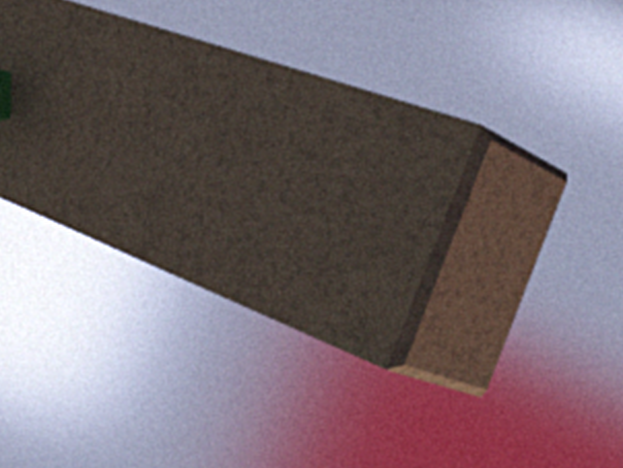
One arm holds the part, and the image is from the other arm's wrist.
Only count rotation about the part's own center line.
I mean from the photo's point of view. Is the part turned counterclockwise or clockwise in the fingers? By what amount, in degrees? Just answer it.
Clockwise, 7 degrees
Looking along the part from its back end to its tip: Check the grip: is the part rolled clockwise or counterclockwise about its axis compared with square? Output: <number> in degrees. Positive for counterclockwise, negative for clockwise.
7
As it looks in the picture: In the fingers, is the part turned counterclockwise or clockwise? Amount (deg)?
Clockwise, 7 degrees
